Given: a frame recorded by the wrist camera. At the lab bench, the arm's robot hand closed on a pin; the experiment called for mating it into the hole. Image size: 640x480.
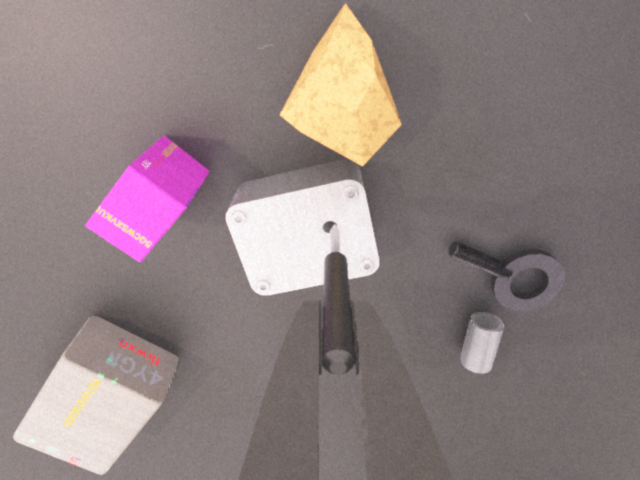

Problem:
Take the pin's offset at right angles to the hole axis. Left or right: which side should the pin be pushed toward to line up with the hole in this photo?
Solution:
left
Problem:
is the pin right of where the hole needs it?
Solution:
yes
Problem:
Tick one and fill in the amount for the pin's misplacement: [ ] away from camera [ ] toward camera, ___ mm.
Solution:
Toward camera, 4.0 mm
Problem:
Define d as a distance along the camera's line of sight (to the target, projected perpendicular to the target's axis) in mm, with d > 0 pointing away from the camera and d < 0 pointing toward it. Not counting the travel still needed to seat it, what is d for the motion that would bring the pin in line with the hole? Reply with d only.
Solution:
4.0
